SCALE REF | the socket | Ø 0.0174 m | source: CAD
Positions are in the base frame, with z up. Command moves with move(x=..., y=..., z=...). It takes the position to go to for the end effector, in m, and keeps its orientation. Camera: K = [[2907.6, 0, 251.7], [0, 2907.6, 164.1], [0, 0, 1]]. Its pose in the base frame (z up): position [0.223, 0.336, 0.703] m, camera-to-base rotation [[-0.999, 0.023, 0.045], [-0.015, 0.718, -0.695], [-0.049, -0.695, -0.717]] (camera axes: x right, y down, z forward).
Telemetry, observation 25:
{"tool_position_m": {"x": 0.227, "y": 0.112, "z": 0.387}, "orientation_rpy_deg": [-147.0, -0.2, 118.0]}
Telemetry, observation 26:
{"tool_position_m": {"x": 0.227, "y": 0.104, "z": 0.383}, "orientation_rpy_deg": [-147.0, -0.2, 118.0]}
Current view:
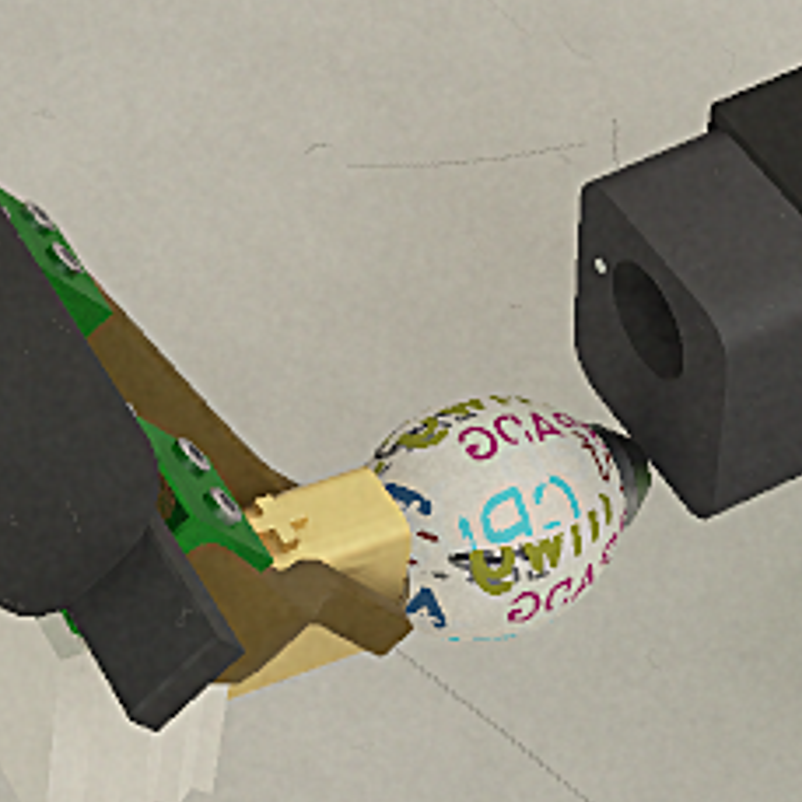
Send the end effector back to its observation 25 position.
move(x=0.227, y=0.112, z=0.387)
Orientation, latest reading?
[-147.0, -0.2, 118.0]
